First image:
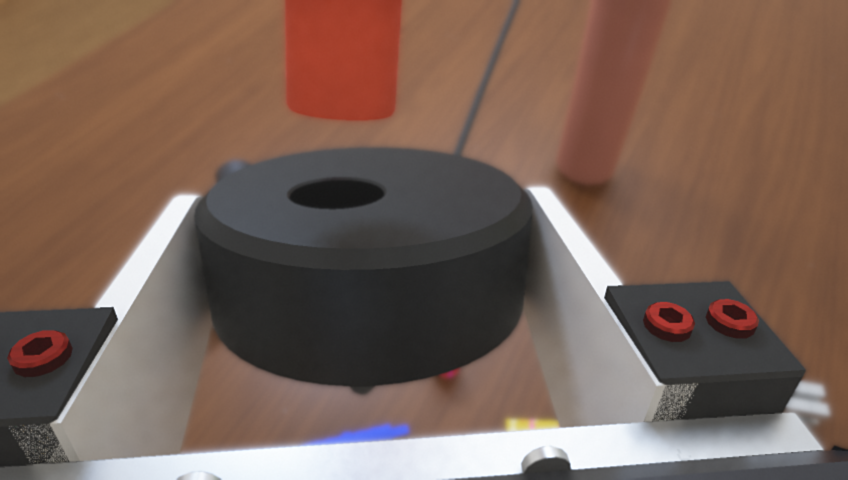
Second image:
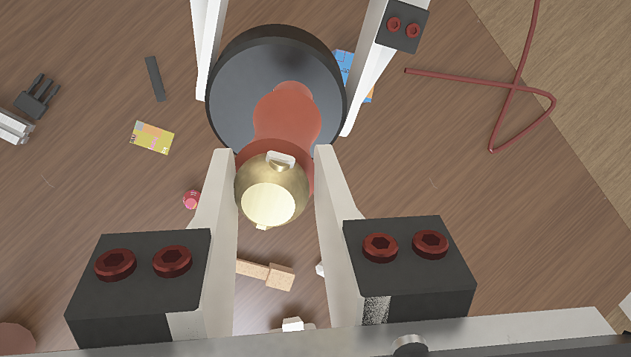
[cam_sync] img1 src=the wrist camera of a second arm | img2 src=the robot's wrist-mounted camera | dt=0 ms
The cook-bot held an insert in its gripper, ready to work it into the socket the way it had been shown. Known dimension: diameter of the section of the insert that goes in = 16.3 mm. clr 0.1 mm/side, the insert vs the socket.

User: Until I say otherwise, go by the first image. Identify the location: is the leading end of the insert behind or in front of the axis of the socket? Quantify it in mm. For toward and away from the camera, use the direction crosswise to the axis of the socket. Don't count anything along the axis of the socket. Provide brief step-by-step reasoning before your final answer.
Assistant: The first image: tip at (341, 110), socket at (337, 191)
The second image: tip at (292, 100), socket at (291, 106)
Let g be the gap along the axis, d the offset away from the first image's camera, and s the offset to the right in the first image
s ≈ 1.4 mm
In the first image it looks 12.2 mm out along the axis: 0.95 g + 0.32 d = 12.2
In the second image it looks -2.3 mm out along the axis: 0.41 g + 0.9 d - 0.16 s = -2.3
Solving: g = 16.1 mm, d = -9.6 mm
Answer: In front, 9.6 mm
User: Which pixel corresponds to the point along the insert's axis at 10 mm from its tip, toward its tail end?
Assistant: (343, 40)
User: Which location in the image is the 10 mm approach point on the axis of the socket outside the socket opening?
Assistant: (334, 135)
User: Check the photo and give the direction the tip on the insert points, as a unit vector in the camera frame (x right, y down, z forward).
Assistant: [-0.09, 0.92, 0.38]
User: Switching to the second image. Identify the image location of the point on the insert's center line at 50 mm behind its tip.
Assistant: (275, 172)
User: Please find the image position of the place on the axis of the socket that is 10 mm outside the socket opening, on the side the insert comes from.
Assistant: (290, 117)
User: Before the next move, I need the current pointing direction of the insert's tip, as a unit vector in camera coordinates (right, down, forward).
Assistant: [0.03, -0.56, 0.83]
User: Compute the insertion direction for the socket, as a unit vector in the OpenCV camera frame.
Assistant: [-0.04, -0.56, 0.83]
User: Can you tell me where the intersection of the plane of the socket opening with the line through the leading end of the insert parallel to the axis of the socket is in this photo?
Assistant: (292, 84)
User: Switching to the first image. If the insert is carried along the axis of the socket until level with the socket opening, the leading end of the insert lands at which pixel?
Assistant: (346, 210)
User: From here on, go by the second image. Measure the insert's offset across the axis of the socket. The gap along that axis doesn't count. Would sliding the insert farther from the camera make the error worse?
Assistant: No
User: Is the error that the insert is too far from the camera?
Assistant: No
